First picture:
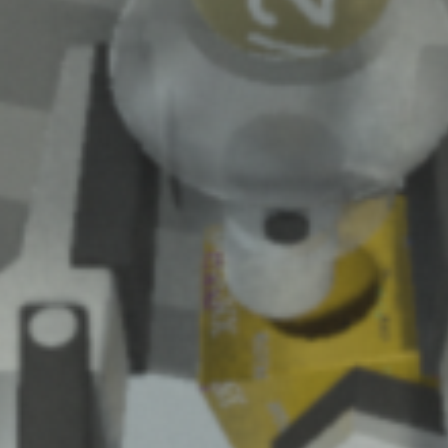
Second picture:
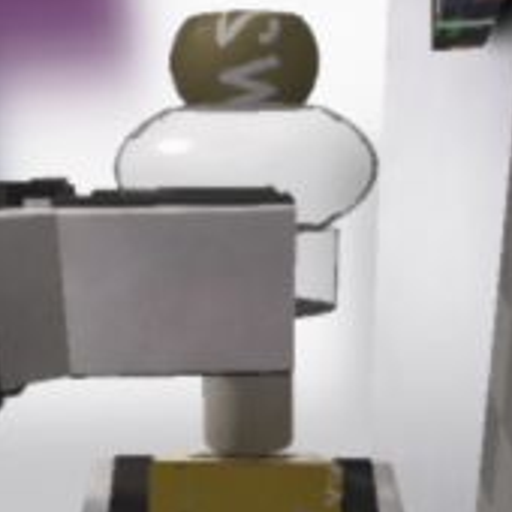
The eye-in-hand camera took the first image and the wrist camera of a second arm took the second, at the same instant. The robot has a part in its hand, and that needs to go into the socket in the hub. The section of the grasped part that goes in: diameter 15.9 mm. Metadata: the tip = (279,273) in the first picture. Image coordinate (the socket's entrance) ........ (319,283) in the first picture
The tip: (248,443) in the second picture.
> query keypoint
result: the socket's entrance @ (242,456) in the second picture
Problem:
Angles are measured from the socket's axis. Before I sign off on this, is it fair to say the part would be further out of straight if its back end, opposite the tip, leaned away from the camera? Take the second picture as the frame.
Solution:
No

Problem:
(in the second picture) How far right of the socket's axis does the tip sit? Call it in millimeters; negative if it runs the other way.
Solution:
1.1

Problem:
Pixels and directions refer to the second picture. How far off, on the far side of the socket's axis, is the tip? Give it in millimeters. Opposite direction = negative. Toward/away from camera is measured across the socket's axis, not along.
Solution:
5.4

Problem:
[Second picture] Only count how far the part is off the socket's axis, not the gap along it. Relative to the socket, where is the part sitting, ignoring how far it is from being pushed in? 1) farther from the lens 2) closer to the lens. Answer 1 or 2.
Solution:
1

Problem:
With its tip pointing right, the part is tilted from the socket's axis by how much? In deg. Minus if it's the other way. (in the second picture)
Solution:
1
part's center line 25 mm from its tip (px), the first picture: (283,165)
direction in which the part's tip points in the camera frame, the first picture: [-0.04, 0.62, 0.78]
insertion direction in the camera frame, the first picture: [0.21, 0.63, 0.75]
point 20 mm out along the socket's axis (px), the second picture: (243,336)
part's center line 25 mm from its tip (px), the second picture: (247,297)
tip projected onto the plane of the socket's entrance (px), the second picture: (248,454)
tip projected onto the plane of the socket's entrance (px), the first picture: (283,281)

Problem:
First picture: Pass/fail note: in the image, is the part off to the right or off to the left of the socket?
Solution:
Off to the left

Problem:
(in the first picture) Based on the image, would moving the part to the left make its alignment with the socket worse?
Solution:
Yes
